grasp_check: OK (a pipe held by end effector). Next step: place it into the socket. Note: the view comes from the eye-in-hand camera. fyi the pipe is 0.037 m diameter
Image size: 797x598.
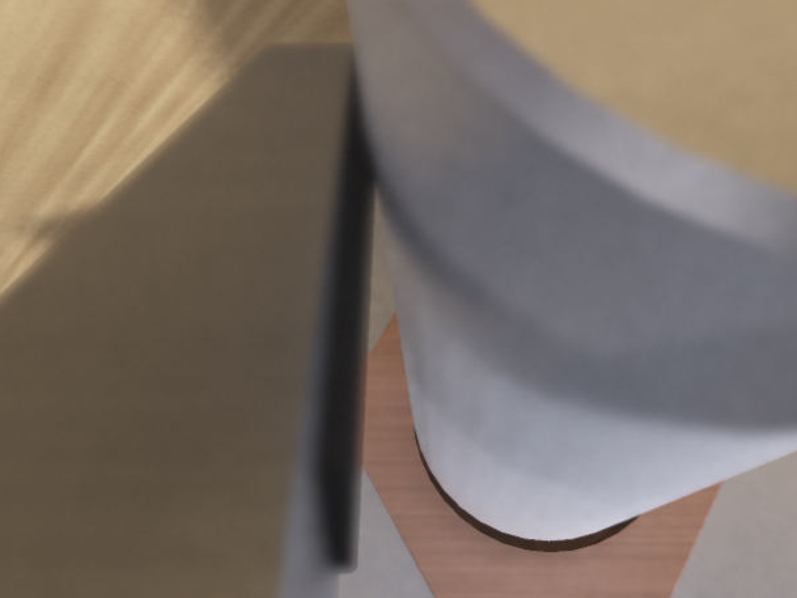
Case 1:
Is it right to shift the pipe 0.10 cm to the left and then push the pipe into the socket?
Not yet. That move goes the wrong way. Move the pipe 0.10 cm to the right. Then guide it straight in.

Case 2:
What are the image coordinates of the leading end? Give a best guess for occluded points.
(541, 403)

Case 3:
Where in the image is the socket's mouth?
(543, 413)

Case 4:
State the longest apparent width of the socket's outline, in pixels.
271 px

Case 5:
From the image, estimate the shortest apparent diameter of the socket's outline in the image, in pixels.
256 px

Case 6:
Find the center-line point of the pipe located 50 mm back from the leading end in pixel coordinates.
(586, 317)

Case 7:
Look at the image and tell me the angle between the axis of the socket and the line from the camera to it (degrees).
11°

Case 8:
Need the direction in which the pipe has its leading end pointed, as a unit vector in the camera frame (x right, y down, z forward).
[0.05, 0.38, 0.92]

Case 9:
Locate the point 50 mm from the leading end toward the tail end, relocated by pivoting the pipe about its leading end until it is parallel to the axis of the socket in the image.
(588, 317)

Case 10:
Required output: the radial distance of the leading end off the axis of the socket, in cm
0.10 cm
